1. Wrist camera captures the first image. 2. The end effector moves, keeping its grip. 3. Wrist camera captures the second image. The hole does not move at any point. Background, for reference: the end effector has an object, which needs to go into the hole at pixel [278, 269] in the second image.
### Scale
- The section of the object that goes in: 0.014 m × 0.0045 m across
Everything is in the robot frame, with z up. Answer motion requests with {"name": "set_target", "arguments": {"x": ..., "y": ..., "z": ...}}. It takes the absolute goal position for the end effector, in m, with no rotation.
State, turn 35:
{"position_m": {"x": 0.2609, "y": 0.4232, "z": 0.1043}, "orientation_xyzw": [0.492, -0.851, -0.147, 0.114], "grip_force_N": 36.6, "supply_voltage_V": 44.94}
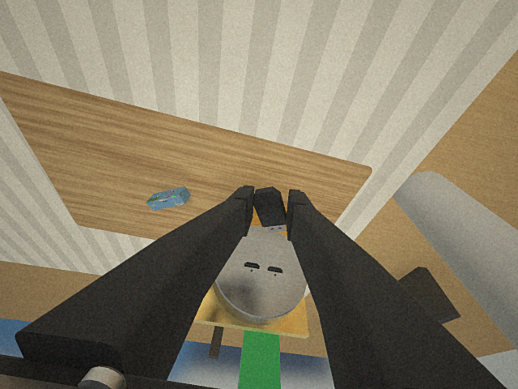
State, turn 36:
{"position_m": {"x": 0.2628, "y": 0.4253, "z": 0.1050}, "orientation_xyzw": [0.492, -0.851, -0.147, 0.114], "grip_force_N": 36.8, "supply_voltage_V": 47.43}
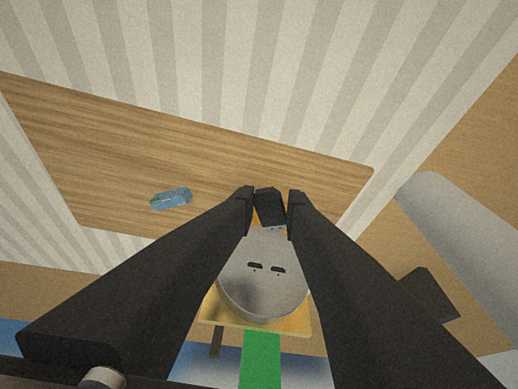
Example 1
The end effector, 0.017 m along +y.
{"name": "set_target", "arguments": {"x": 0.2628, "y": 0.4423, "z": 0.1050}}
